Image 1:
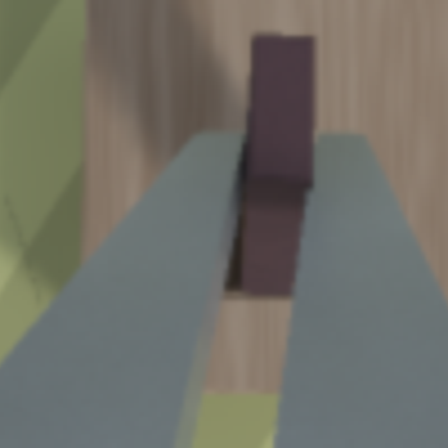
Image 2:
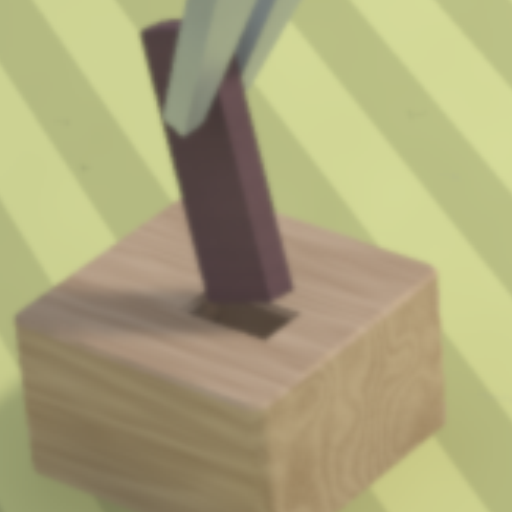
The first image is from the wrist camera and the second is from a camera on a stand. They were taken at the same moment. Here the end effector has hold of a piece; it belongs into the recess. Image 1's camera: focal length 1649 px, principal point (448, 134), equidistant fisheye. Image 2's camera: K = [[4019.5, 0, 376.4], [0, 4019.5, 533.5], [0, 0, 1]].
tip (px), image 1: (267, 237)
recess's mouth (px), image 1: (257, 225)
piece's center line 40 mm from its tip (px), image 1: (279, 136)
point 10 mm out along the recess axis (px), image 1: (248, 228)
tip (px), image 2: (250, 297)
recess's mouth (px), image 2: (240, 311)
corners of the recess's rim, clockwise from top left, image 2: (186, 308), (216, 287), (293, 314), (263, 336)
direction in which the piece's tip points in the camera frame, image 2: [0.23, 0.92, 0.32]
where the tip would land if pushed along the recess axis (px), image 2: (252, 309)
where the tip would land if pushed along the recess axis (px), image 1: (269, 236)
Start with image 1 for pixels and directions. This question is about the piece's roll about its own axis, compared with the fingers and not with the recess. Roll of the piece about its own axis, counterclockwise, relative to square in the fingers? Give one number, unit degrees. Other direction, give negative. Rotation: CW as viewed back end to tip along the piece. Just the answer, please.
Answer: 1
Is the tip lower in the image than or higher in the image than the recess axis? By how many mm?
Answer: lower, 1.4 mm
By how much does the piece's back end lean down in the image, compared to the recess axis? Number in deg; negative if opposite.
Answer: -17
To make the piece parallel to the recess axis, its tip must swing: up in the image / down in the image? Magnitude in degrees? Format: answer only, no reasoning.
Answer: up, 17°
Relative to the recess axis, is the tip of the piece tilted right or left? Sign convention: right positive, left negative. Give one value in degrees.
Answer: -7
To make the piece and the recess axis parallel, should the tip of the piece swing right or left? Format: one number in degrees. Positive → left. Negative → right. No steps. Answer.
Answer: -7
